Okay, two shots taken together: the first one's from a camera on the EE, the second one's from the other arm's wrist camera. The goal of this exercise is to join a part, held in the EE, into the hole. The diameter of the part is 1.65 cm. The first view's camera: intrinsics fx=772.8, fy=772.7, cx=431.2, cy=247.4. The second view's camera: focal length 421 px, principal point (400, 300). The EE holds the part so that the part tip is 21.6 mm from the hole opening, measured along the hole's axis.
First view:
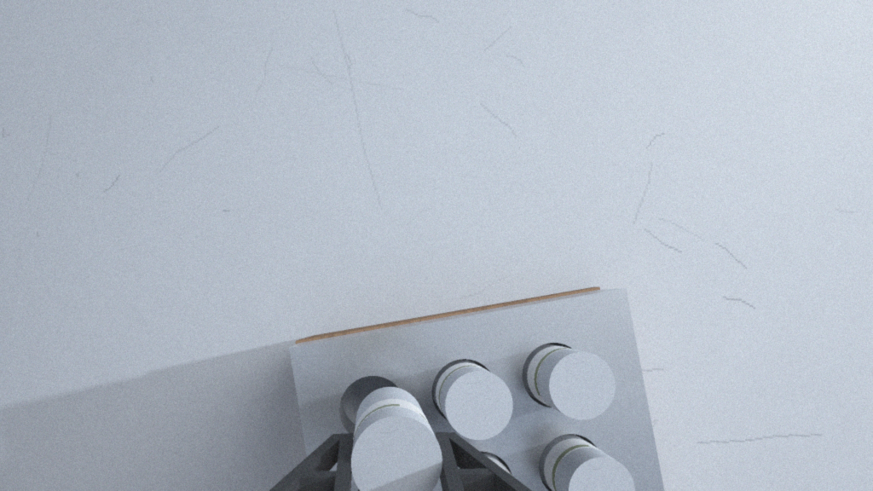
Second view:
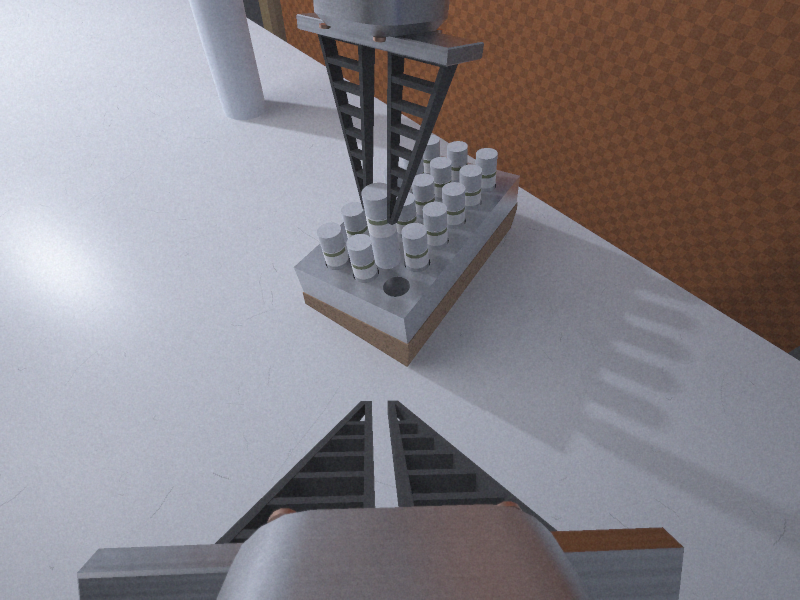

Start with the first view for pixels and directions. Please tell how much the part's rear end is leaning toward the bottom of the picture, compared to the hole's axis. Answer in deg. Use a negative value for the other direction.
-0.1
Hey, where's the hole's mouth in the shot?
(372, 409)
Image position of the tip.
(389, 420)
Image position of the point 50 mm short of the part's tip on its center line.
(396, 459)
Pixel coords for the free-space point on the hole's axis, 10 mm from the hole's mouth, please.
(372, 414)
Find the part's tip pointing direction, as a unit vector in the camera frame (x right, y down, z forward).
[-0.08, 0.08, 0.99]
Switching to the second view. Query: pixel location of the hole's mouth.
(396, 286)
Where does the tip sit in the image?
(388, 260)
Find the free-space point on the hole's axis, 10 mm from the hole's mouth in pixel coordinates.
(394, 276)
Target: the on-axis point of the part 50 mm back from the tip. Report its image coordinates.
(376, 194)
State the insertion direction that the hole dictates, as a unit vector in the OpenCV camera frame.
[0.10, 0.65, 0.75]
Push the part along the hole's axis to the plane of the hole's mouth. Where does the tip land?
(392, 283)
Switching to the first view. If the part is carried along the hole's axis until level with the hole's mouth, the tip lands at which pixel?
(387, 408)
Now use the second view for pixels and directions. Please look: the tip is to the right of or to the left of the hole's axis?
Left
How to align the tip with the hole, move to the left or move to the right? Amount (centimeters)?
Right, 0.27 cm
